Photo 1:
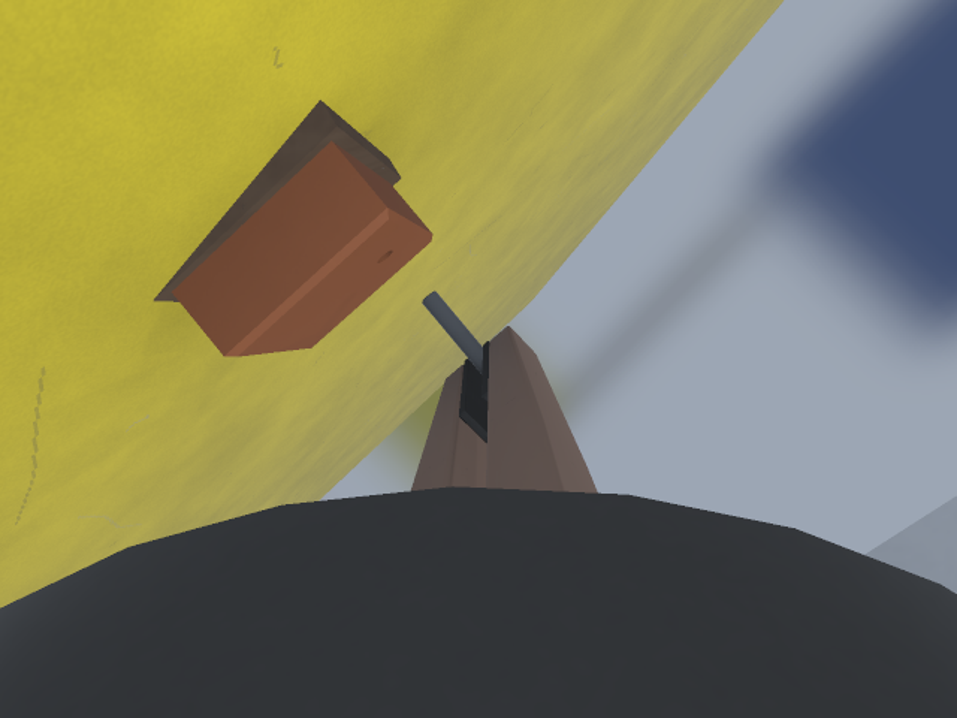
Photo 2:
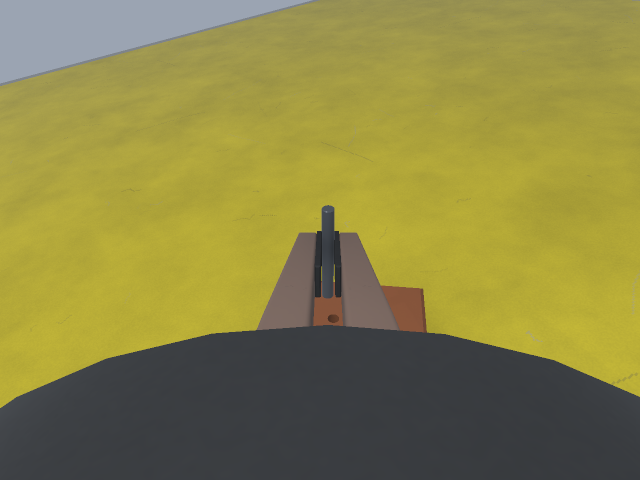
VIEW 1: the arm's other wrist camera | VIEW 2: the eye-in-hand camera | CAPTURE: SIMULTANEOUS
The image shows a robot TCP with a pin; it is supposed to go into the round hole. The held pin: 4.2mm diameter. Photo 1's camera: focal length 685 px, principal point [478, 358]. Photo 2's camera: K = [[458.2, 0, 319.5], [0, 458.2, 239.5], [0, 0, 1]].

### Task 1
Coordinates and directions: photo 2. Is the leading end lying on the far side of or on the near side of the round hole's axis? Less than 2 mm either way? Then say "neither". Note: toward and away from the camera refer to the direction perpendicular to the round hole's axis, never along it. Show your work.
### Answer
Photo 2: leading end at [327, 295], round hole at [333, 318]
Photo 1: leading end at [428, 296], round hole at [385, 256]
Let g be the gap along the axis, d the offset away from photo 2's camera, and s the offset to the right in photo 2
s ≈ -2.2 mm
In photo 2 it looks 8.4 mm out along the axis: 0.68 g + 0.74 d + 0.01 s = 8.4
In photo 1 it looks 12.9 mm out along the axis: 0.97 g + 0.23 d + 0.06 s = 12.9
Solving: g = 13.7 mm, d = -1.2 mm
Answer: neither

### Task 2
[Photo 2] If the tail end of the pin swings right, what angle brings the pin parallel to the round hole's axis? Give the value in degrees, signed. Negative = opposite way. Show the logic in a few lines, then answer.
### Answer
Leading end at [327, 295]
30 mm back along its center line: [328, 228]
If it were straight, that would be at [327, 229]
The difference has a component of 0.3 px right
At about 3.06 px/mm, that's 0.3 / 3.06 = 0.1 mm
Its tail end leans asin(0.1 / 30) = 0° that way
Answer: 0

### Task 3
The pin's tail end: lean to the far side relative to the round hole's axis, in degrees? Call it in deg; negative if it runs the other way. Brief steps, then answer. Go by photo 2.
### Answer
Leading end at [327, 295]
30 mm back along its center line: [328, 228]
If it were straight, that would be at [327, 229]
The difference has a component of 1.1 px to the far side
At about 1.81 px/mm, that's 1.1 / 1.81 = 0.6 mm
Its tail end leans asin(0.6 / 30) = 1° that way, so its leading end points to the near side
Answer: +1
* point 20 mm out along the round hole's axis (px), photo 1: [440, 323]
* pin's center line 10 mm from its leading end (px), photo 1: [456, 330]
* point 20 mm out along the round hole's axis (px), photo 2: [333, 280]
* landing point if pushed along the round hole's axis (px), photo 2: [327, 320]
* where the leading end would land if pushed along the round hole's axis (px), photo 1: [390, 250]
